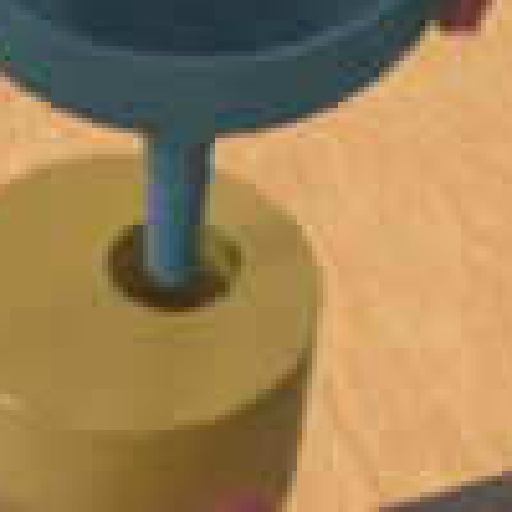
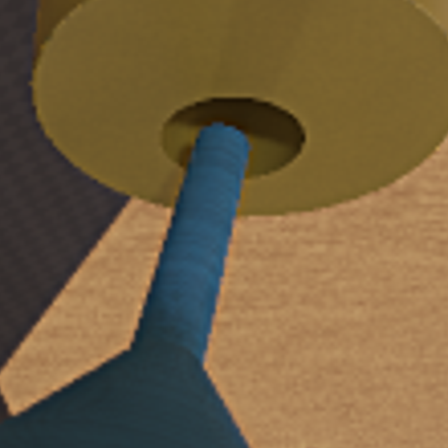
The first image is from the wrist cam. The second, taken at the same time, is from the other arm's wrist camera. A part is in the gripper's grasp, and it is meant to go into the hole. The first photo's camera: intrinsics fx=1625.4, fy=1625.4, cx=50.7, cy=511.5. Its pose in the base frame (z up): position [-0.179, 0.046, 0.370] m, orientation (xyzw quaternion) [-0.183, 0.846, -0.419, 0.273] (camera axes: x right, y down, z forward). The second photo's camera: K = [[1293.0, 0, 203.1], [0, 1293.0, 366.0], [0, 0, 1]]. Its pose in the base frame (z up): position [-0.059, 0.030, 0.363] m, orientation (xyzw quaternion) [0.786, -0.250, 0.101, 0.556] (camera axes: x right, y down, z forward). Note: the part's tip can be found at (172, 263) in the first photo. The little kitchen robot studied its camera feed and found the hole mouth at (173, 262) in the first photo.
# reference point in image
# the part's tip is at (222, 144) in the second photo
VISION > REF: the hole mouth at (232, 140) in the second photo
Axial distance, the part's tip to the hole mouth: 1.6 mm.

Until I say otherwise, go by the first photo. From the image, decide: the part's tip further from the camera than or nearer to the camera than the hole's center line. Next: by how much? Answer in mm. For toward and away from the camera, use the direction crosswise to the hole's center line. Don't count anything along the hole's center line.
Nearer, 1.7 mm
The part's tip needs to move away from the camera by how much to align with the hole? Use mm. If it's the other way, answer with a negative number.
1.7
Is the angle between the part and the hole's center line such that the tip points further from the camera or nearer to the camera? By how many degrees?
Further, 15 degrees
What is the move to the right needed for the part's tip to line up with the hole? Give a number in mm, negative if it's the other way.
0.1
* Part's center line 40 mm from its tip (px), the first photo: (183, 63)
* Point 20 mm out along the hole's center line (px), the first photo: (179, 140)
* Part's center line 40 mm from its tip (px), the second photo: (148, 425)
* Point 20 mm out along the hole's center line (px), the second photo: (231, 288)
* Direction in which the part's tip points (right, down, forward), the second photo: [0.20, -0.81, 0.56]
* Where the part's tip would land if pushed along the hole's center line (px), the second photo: (223, 133)
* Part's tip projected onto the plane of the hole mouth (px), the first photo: (172, 272)
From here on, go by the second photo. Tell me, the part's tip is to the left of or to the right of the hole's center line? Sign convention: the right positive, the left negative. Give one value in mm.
-1.1
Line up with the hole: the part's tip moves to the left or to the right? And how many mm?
Right, 1.1 mm
